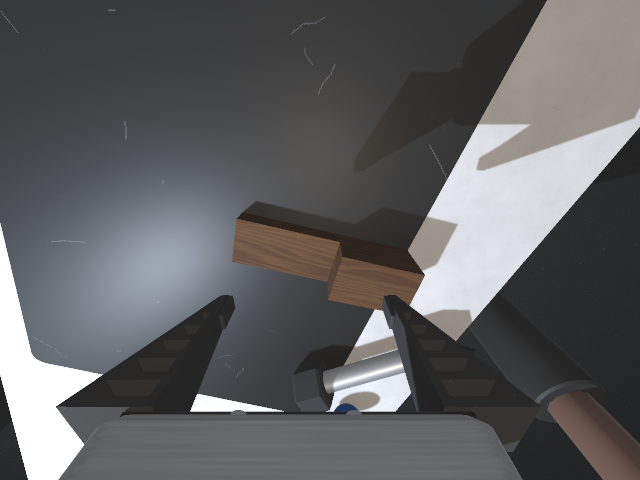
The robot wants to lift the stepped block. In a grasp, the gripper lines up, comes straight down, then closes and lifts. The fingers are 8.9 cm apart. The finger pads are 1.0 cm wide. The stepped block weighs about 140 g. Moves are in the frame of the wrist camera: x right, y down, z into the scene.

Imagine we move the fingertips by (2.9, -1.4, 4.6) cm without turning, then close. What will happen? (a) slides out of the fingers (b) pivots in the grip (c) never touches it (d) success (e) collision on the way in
c

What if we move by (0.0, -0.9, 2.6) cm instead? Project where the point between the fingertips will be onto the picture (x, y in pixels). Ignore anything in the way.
(310, 278)

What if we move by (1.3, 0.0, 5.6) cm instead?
(326, 284)

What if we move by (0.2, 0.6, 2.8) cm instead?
(313, 299)

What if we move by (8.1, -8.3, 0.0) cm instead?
(442, 164)

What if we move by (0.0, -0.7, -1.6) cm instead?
(307, 295)

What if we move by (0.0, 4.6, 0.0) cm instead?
(308, 378)

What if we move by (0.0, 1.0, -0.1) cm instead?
(308, 318)

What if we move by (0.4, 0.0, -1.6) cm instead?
(314, 309)
